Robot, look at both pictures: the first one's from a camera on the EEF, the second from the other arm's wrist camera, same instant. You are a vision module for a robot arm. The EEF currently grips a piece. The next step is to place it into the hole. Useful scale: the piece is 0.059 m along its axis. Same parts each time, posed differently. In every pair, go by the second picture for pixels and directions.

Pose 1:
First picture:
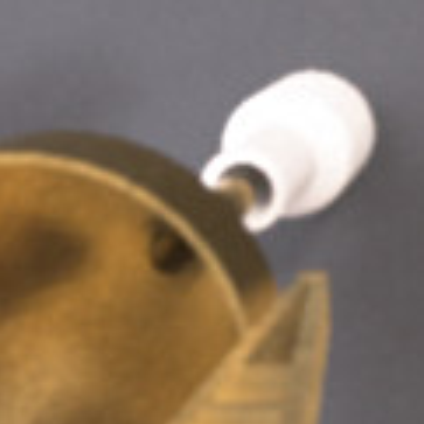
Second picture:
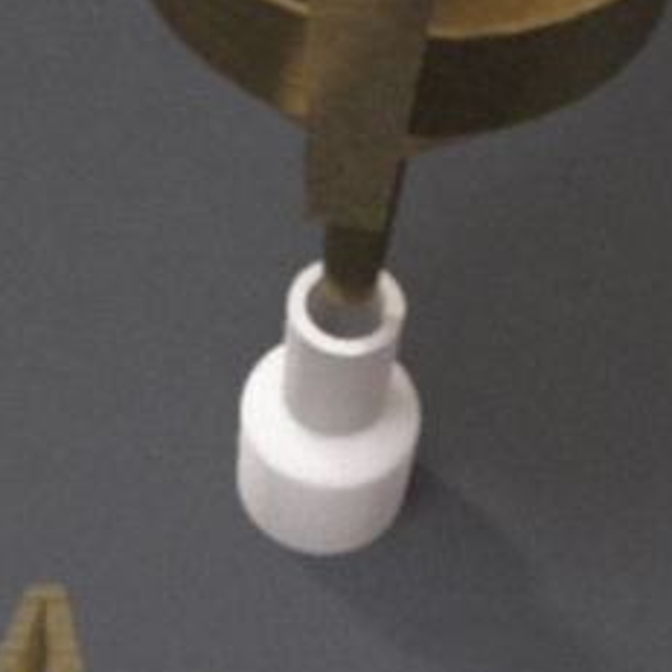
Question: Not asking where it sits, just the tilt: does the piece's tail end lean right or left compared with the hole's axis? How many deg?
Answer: 0°
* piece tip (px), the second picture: [350, 280]
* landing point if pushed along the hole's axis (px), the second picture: [346, 305]
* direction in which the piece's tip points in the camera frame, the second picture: [-0.04, 0.54, 0.84]

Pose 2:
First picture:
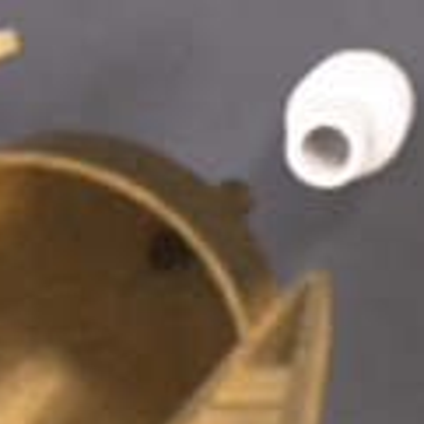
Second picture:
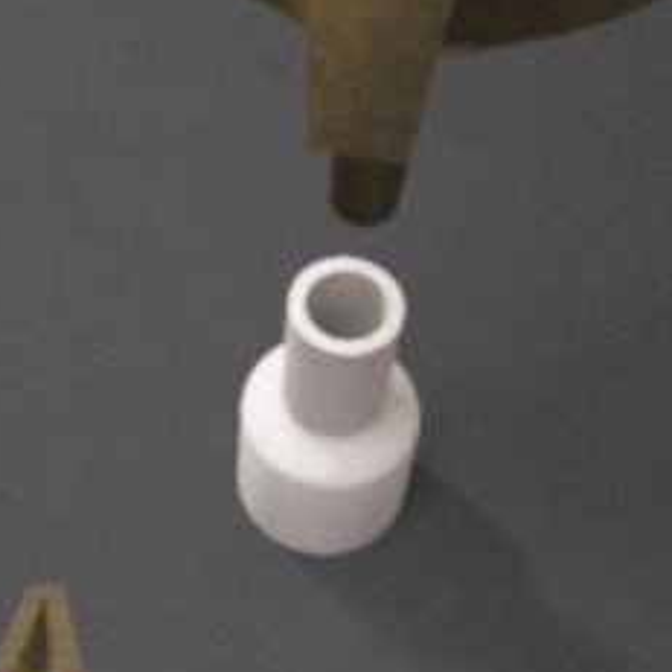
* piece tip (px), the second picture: [363, 197]
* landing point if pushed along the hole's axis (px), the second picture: [338, 370]
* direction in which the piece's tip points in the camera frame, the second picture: [-0.03, 0.47, 0.88]

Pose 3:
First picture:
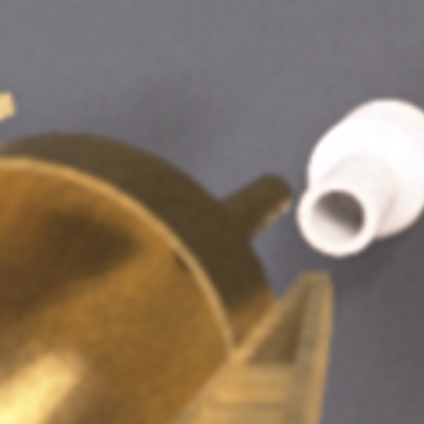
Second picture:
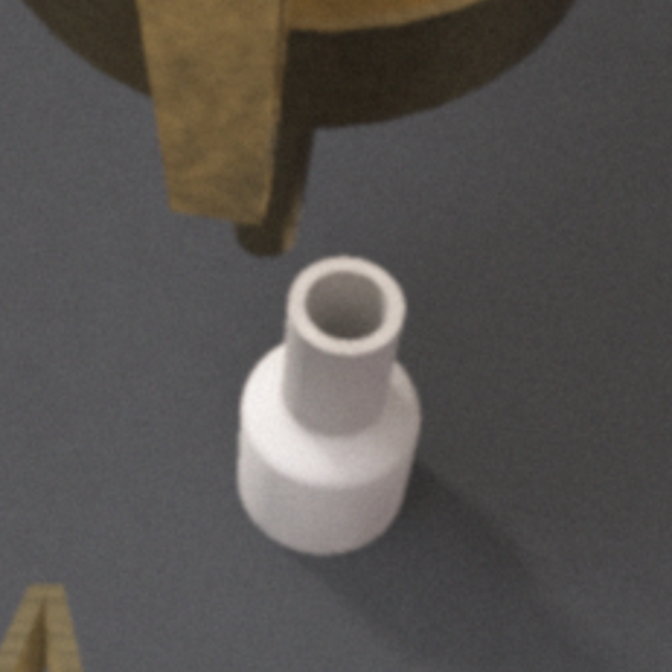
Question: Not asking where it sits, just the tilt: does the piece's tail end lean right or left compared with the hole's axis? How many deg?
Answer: right, 1°
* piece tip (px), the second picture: [265, 229]
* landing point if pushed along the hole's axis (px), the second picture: [259, 329]
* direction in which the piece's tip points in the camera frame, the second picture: [-0.04, 0.45, 0.89]

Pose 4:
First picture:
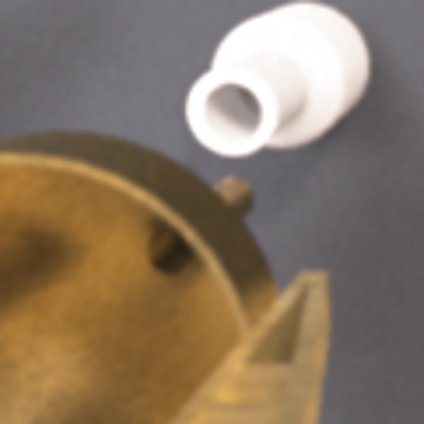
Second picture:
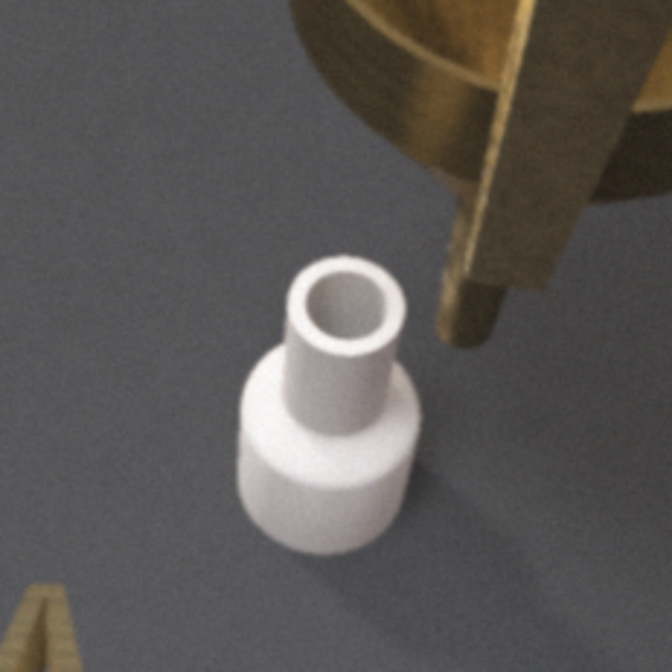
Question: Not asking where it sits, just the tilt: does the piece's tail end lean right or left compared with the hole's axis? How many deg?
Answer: 0°
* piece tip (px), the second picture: [464, 324]
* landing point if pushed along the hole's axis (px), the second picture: [463, 327]
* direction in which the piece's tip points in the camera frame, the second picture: [-0.04, 0.55, 0.84]

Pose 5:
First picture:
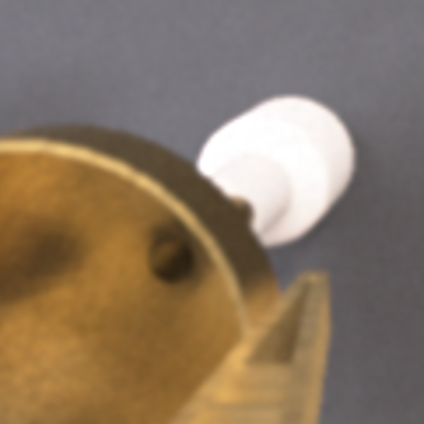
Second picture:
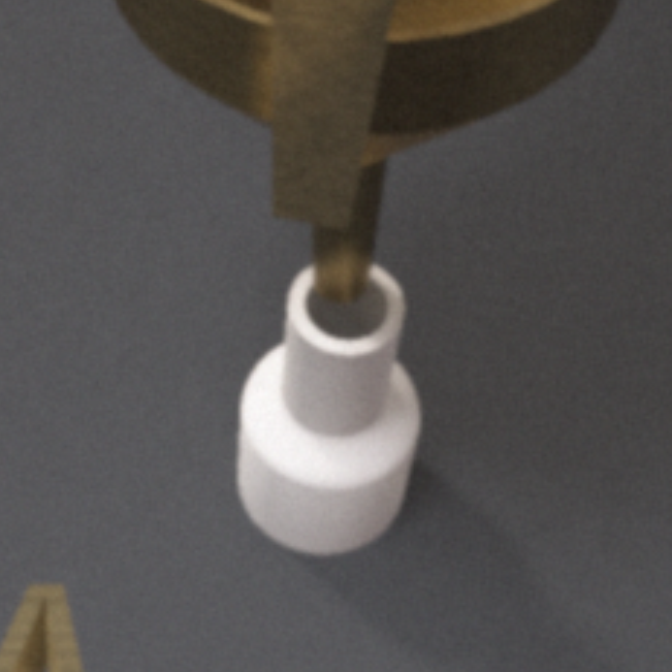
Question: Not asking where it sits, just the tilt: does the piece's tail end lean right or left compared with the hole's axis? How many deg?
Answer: left, 2°
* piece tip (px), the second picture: [341, 279]
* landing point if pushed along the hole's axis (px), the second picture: [340, 282]
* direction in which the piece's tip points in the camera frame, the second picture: [0.00, 0.55, 0.83]

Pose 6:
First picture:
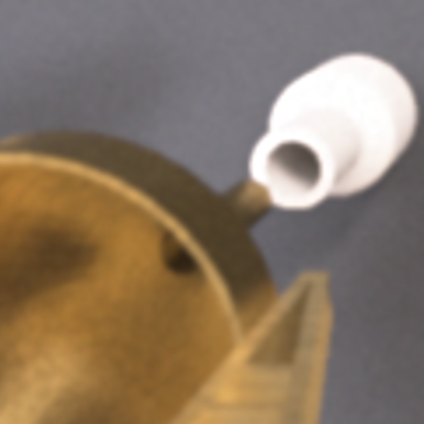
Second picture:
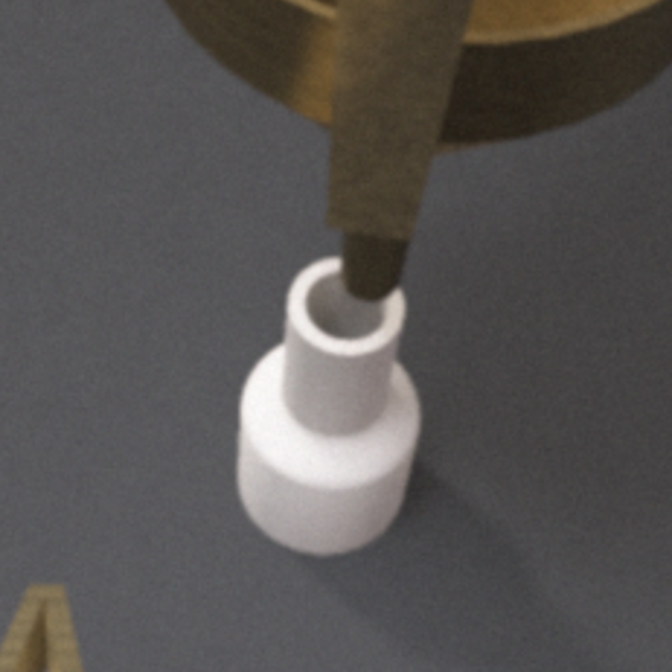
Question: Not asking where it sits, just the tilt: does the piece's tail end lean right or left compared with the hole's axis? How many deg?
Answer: 0°
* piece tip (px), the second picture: [369, 276]
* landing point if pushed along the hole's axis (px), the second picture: [360, 331]
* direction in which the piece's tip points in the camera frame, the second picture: [-0.03, 0.52, 0.85]
